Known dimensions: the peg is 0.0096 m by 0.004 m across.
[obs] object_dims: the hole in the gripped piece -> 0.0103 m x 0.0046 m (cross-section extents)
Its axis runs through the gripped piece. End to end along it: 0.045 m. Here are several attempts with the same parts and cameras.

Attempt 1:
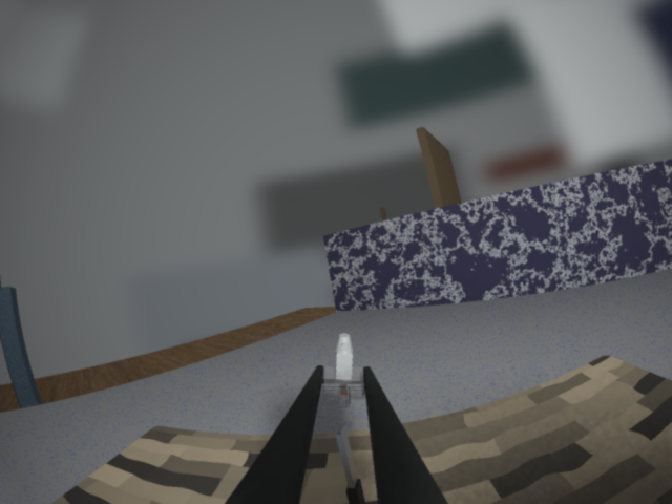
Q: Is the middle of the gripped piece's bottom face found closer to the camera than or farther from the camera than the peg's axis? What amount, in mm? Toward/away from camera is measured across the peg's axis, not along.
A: Farther, 12.7 mm

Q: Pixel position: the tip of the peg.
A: (340, 428)

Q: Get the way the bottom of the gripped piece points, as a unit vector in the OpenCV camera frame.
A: [-0.02, 1.00, 0.02]

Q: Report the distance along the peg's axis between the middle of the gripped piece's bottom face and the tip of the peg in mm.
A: 11.4 mm

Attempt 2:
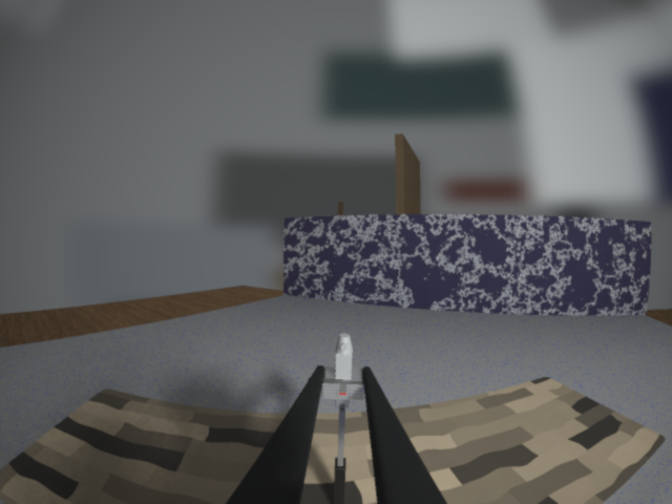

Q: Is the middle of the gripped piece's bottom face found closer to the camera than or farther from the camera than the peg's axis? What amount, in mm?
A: 0.0 mm

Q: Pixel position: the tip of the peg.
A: (342, 406)

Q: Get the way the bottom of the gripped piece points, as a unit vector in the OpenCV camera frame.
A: [-0.02, 1.00, 0.02]

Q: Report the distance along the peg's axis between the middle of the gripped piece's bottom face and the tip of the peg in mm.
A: 3.4 mm

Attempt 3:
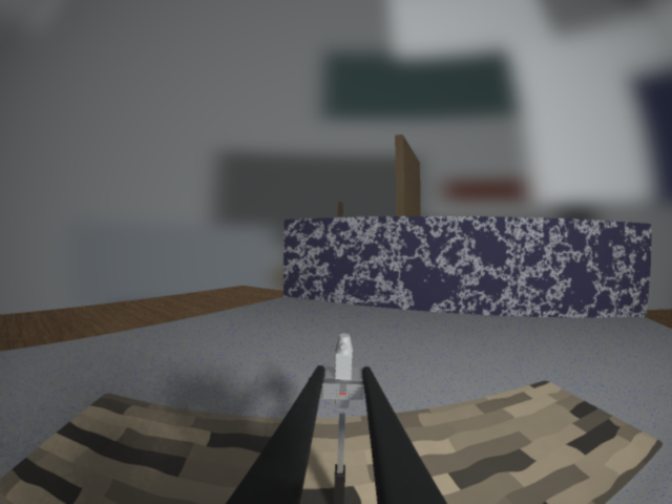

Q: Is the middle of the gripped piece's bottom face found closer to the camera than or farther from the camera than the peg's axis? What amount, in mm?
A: 0.0 mm

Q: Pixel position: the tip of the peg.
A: (342, 416)

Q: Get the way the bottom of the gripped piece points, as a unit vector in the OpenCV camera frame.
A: [-0.02, 1.00, 0.02]

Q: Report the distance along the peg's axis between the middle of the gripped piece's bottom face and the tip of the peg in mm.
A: 10.8 mm

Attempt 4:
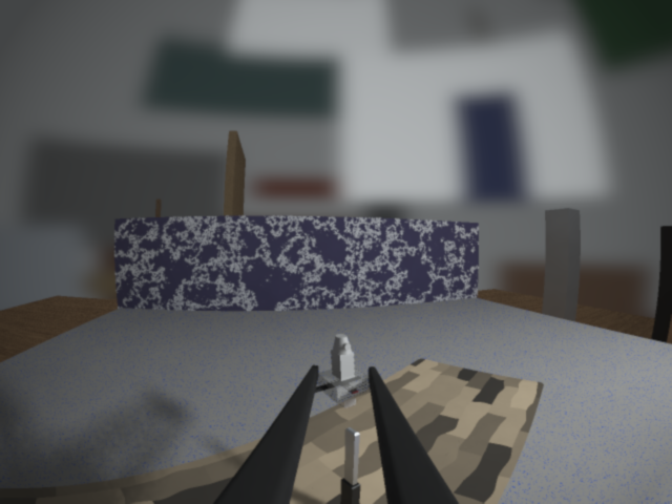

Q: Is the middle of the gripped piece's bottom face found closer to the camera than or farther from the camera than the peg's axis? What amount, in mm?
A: Farther, 5.8 mm

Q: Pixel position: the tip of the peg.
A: (352, 430)

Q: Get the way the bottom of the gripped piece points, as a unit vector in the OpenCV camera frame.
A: [0.05, 1.00, 0.03]

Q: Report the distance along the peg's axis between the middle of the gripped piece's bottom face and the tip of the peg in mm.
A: 18.4 mm

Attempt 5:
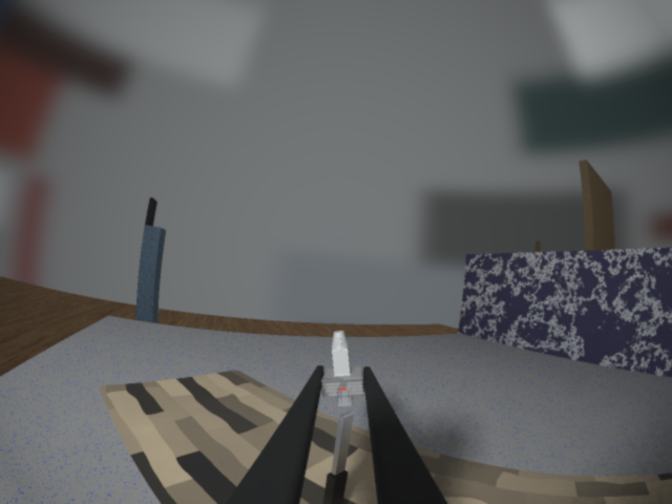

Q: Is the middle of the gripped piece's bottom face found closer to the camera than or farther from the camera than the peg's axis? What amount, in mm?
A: Closer, 1.5 mm

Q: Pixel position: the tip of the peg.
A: (346, 413)

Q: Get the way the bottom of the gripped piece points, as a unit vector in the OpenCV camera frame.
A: [0.09, 0.98, -0.16]

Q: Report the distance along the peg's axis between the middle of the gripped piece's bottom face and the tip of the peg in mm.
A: 8.5 mm

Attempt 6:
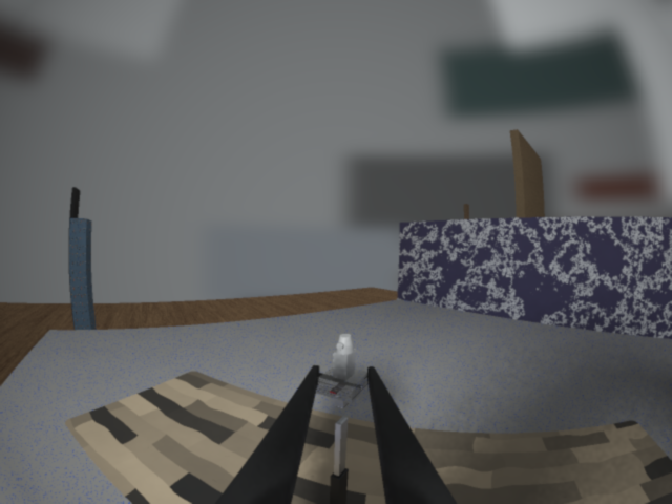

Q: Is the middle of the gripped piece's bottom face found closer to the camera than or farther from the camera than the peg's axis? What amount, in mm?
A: 0.0 mm

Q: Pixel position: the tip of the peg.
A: (341, 419)

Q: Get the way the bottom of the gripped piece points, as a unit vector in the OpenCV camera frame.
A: [-0.03, 1.00, 0.02]

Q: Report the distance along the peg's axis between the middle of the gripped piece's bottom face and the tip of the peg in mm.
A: 13.6 mm

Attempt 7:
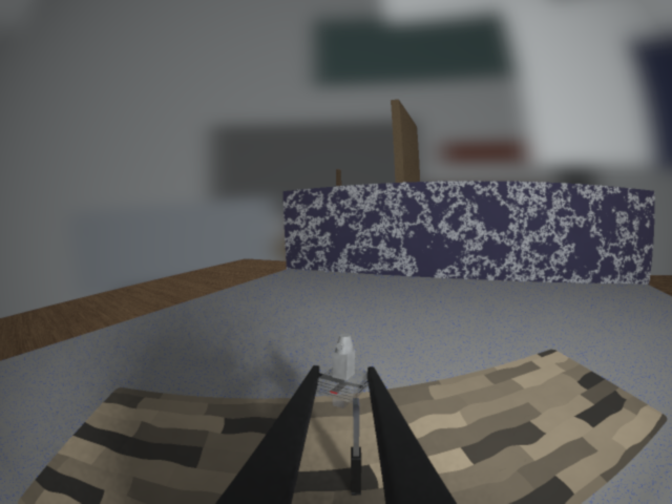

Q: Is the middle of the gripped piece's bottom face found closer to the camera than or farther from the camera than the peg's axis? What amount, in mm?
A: Closer, 2.5 mm

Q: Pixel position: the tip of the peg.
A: (356, 401)

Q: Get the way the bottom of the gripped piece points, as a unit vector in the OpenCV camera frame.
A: [-0.02, 1.00, 0.02]

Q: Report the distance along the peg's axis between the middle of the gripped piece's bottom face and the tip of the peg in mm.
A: 1.4 mm

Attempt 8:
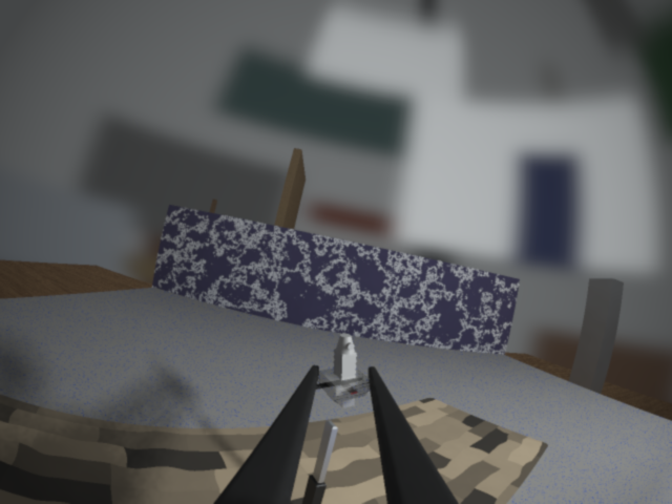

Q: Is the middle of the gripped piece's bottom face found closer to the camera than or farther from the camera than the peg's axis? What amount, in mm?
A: Farther, 3.3 mm

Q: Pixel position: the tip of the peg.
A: (332, 423)

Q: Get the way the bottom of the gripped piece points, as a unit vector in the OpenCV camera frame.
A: [-0.02, 1.00, 0.02]

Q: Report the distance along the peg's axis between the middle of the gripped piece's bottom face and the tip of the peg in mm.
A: 15.4 mm
